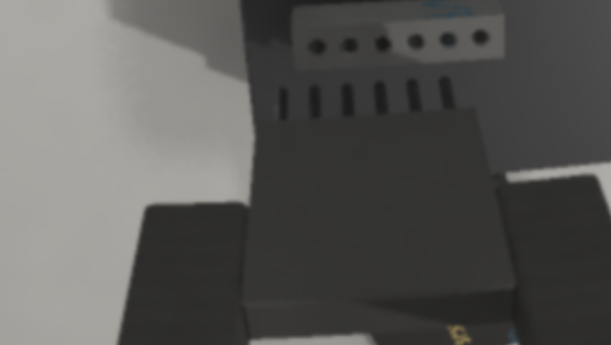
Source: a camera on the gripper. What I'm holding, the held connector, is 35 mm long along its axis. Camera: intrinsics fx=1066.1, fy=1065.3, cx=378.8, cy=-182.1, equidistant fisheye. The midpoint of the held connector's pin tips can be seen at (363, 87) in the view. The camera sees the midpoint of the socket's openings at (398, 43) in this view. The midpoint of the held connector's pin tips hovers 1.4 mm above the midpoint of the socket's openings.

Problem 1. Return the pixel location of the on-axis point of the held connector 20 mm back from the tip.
(372, 204)
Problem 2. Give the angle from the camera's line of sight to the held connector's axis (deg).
33°
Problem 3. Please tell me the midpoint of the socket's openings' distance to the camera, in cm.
11.5 cm
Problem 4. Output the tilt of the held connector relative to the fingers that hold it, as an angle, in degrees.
0°
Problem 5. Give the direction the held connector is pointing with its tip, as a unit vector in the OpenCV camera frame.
[-0.05, -0.32, 0.95]
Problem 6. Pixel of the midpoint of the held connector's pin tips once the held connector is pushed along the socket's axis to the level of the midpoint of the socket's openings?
(363, 81)
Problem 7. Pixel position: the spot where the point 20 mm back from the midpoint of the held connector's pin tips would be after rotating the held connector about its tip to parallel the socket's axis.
(369, 192)
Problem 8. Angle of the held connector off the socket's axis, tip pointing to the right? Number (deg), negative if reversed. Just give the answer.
0
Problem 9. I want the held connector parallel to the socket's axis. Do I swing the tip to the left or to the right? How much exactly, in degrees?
0°
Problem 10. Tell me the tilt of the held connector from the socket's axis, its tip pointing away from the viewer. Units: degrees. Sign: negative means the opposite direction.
-4
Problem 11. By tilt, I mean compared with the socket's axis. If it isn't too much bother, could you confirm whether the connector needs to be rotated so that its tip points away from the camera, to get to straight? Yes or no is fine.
Yes
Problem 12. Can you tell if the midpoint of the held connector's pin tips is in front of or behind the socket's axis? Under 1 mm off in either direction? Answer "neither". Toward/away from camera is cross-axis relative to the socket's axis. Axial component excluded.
behind
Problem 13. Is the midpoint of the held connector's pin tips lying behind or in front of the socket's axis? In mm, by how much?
behind, 4 mm
